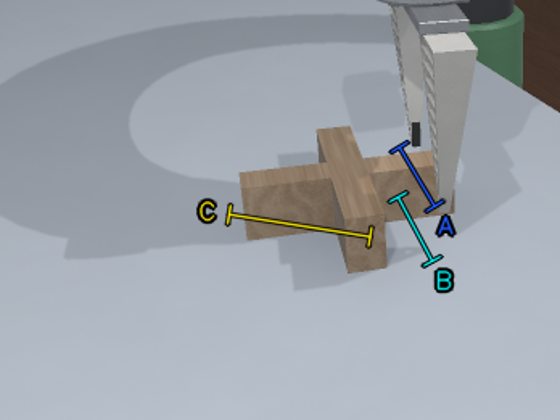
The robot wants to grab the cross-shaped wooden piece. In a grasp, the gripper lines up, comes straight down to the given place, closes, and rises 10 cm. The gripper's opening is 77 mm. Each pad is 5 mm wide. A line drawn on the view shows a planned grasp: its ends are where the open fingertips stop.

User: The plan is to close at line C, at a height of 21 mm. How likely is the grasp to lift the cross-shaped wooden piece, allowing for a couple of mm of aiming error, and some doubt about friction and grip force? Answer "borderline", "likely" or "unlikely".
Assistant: unlikely
